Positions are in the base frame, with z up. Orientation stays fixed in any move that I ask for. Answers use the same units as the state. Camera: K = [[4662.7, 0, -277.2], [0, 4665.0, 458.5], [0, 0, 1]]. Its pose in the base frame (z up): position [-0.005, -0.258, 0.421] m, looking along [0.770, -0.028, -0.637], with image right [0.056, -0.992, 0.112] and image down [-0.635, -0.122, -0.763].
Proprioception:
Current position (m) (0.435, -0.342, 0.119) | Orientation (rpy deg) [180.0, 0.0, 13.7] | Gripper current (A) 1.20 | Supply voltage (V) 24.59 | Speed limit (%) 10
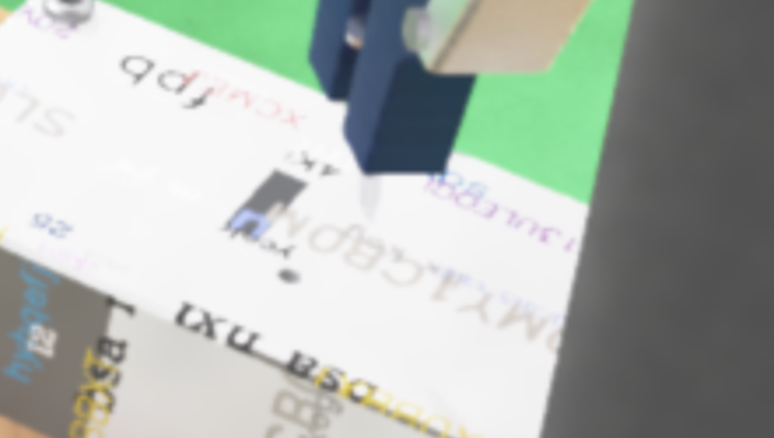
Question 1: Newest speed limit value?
10%
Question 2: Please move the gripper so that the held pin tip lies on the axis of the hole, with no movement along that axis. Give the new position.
(0.438, -0.335, 0.119)
